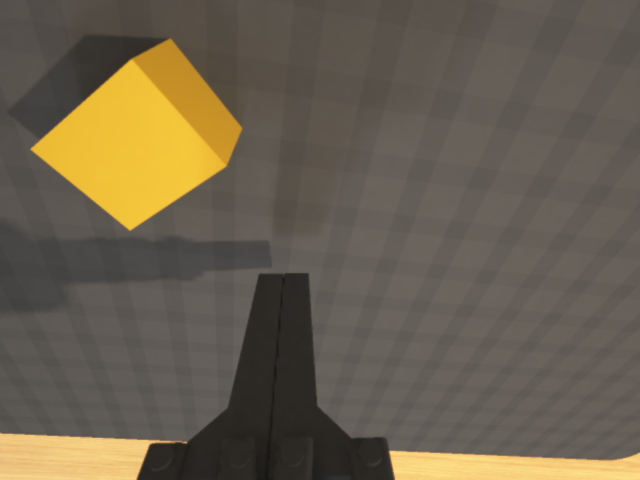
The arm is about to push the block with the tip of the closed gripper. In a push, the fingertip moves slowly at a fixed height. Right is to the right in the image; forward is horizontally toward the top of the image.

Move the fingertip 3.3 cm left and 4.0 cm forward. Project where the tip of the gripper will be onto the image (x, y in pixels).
(145, 180)

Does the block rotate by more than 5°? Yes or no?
Yes

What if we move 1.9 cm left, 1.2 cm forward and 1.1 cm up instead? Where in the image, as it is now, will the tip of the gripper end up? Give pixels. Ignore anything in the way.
(211, 288)

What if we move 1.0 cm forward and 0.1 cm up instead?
(282, 265)
